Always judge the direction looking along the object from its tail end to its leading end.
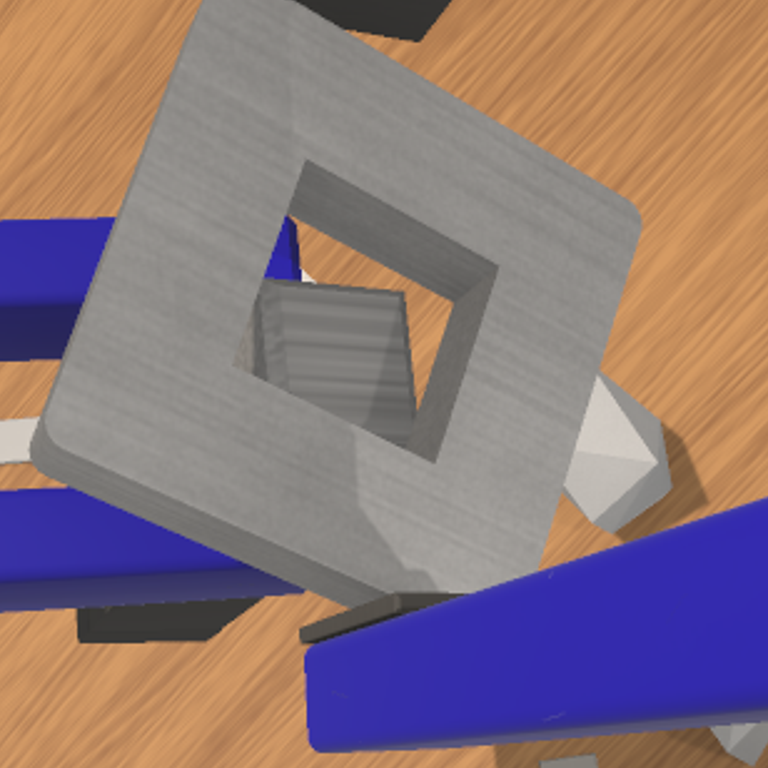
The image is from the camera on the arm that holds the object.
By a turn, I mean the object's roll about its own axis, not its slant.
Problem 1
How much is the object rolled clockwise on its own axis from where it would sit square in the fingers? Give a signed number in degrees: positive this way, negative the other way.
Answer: 22
